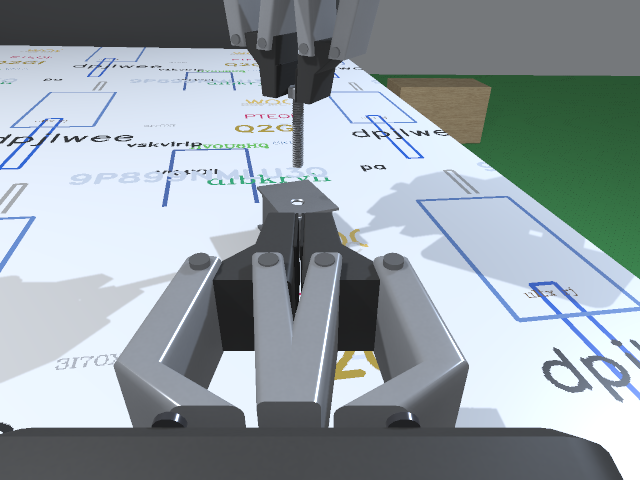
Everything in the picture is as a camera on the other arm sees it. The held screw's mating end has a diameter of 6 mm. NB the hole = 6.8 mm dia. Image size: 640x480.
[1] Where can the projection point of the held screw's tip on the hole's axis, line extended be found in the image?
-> x=298, y=165

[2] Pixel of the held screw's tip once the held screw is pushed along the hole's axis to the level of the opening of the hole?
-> x=296, y=202

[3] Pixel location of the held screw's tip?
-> x=297, y=166

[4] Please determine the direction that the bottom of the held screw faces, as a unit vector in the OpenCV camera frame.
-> [-0.02, 0.89, 0.46]

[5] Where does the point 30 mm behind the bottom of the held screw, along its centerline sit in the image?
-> x=298, y=109

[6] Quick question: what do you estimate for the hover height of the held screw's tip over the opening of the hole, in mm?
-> 21 mm

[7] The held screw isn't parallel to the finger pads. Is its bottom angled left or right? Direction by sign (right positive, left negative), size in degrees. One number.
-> 1.4

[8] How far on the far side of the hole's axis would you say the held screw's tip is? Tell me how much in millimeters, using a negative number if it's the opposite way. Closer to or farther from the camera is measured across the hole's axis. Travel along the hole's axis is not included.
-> -1

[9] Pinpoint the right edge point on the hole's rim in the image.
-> x=304, y=202

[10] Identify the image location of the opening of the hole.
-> x=297, y=201

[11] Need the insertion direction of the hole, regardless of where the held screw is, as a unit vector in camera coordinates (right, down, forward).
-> [-0.04, 0.88, 0.47]

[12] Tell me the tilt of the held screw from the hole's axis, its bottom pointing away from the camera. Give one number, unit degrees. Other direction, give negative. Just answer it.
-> -0.7

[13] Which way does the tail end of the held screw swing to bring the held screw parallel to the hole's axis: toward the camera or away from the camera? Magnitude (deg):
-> toward, 0.7°

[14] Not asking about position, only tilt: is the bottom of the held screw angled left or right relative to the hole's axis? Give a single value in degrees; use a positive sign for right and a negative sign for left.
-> 1.2
